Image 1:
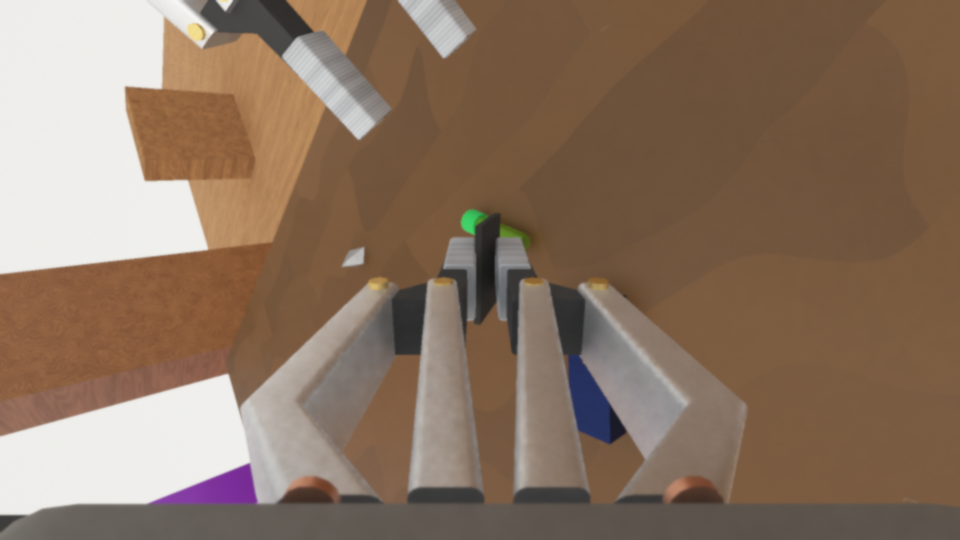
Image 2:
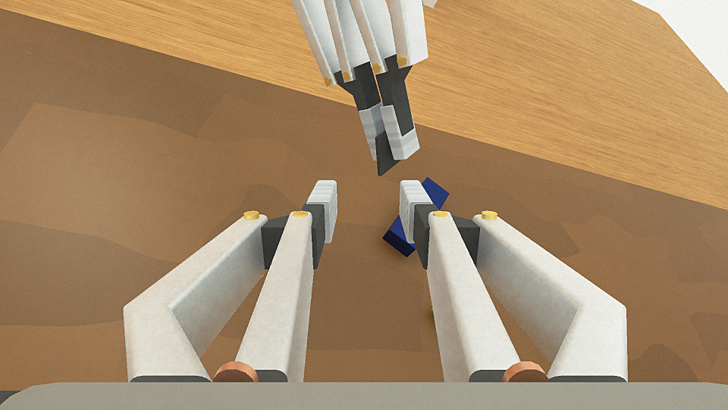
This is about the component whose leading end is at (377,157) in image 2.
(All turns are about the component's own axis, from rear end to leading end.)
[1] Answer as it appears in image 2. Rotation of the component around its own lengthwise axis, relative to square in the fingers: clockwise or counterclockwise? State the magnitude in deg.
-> clockwise, 16°
